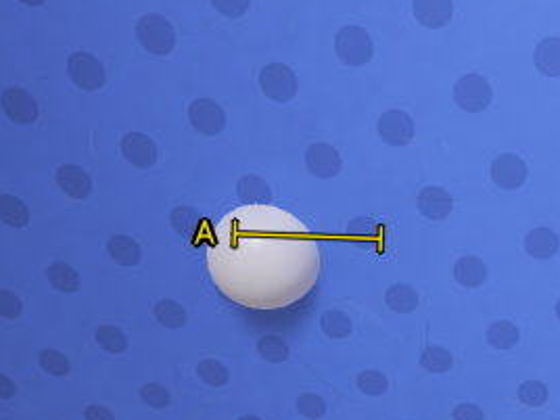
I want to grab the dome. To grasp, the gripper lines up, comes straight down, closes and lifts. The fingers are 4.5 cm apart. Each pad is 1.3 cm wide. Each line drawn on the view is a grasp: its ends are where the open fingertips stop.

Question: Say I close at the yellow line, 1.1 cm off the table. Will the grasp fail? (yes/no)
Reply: yes
